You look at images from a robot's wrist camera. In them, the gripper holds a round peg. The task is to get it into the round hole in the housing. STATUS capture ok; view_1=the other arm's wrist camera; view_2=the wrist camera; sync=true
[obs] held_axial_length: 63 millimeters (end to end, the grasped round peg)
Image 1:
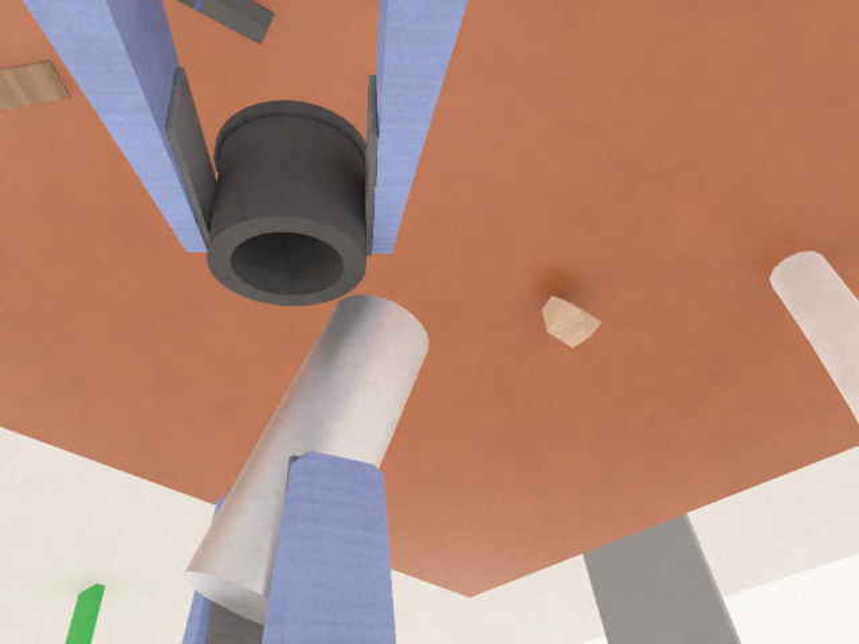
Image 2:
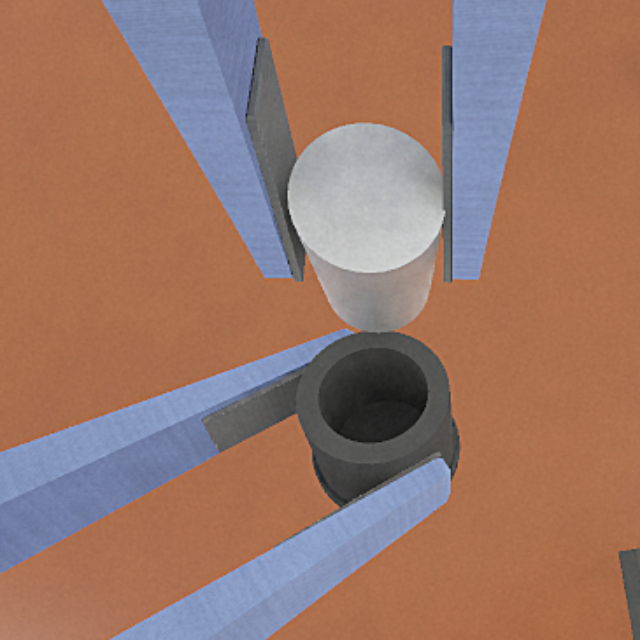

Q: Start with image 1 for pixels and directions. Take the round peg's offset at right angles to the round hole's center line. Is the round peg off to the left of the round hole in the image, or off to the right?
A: It's off to the right.
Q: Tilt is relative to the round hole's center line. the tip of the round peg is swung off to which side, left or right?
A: right
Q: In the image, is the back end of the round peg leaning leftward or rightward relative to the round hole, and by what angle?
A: Leftward, 23.2°
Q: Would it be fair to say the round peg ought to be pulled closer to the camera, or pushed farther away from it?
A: pulled
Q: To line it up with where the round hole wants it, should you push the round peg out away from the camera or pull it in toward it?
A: Pull in
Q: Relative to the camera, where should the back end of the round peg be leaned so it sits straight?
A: Away from the camera
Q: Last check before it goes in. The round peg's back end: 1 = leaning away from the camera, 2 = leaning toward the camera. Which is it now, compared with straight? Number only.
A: 2
